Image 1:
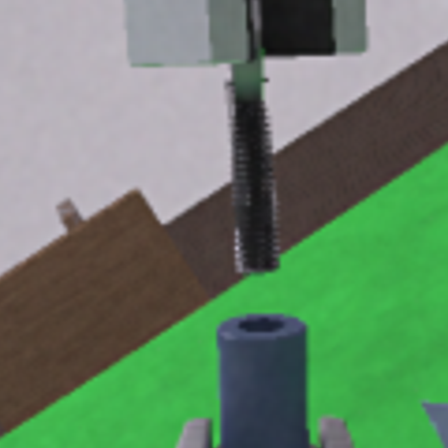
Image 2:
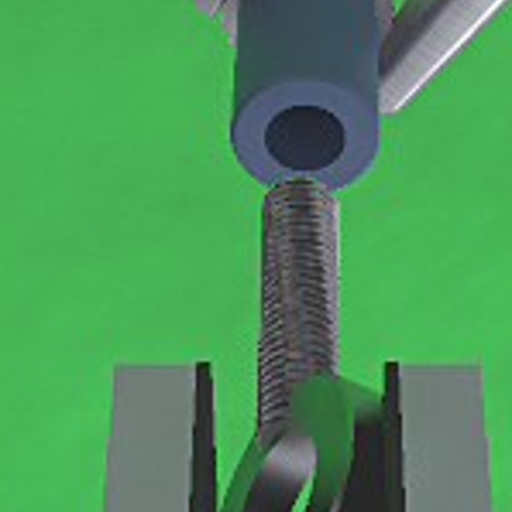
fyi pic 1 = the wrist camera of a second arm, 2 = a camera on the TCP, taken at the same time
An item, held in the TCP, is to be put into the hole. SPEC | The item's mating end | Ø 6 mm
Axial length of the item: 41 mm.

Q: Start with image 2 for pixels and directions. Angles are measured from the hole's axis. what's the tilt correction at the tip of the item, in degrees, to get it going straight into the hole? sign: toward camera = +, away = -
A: -3.1°
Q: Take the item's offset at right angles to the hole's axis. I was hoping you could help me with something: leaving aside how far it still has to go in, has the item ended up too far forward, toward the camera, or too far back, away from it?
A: back
